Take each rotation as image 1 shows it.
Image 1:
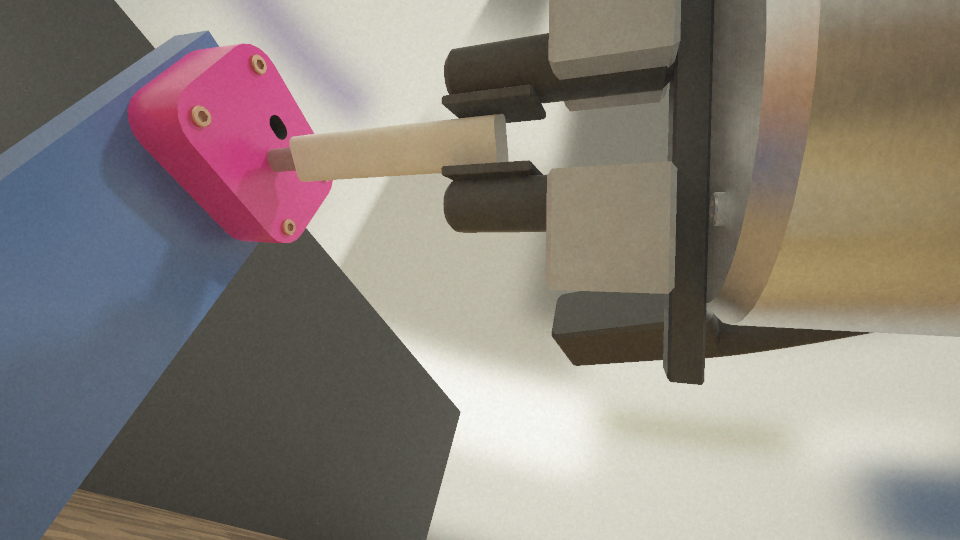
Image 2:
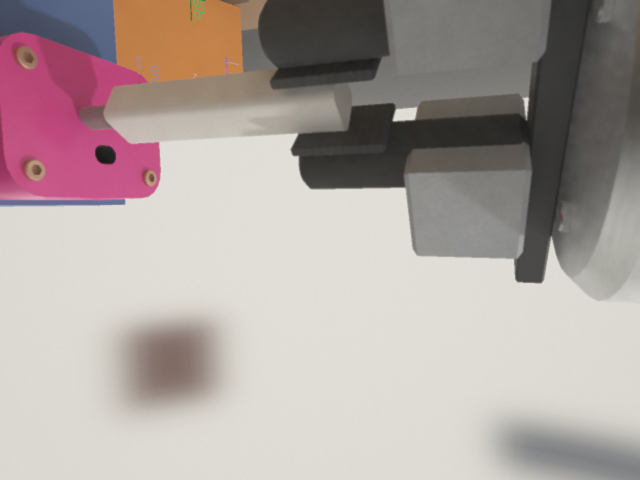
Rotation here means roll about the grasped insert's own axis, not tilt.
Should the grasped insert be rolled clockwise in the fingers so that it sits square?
Yes
